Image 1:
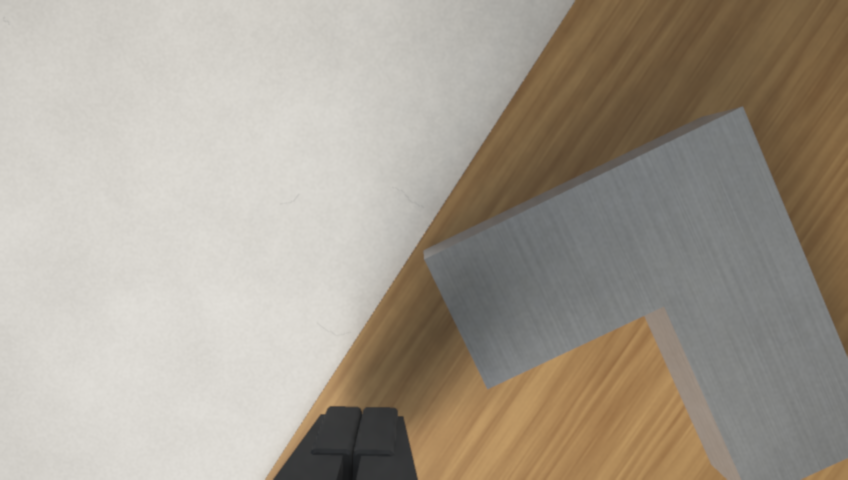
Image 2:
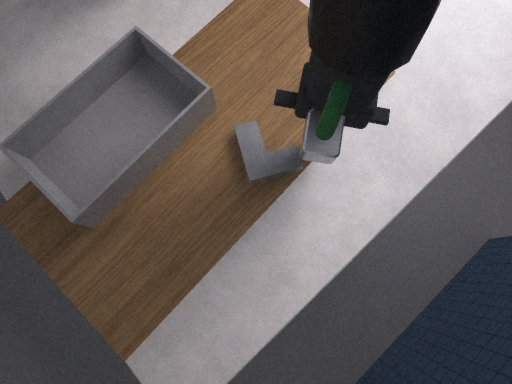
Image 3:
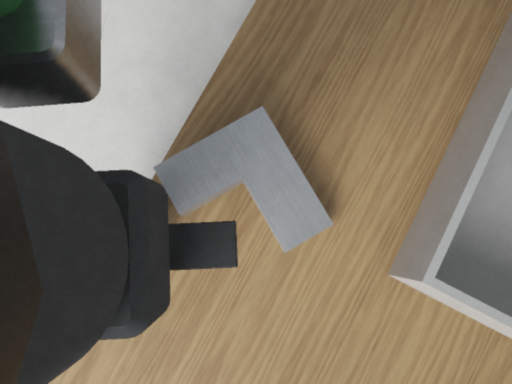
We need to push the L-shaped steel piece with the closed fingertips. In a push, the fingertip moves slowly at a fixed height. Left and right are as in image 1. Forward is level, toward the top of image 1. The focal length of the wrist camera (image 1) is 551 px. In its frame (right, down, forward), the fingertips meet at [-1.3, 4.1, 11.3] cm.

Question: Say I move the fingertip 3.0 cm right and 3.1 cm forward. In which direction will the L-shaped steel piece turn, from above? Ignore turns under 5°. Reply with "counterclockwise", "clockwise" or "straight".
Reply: clockwise

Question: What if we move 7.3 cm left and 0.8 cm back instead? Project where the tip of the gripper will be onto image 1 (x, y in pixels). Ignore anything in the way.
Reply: [6, 479]

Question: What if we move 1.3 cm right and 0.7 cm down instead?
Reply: [427, 425]
